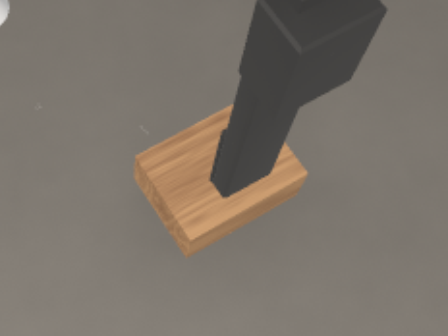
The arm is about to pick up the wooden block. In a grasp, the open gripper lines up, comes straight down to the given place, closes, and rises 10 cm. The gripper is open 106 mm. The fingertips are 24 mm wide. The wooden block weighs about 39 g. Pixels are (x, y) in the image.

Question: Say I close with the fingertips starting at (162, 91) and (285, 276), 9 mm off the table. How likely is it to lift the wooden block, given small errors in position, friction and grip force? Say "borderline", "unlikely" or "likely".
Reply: likely
